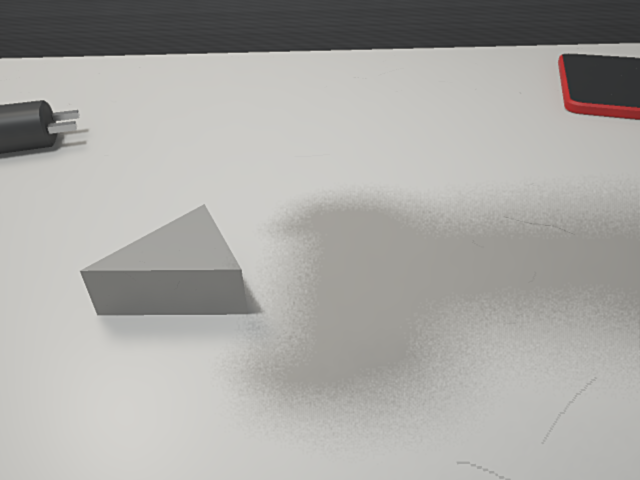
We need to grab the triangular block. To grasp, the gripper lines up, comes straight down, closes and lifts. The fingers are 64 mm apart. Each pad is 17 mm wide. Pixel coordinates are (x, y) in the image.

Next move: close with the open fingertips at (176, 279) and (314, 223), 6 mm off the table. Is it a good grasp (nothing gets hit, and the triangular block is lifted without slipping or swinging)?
No.
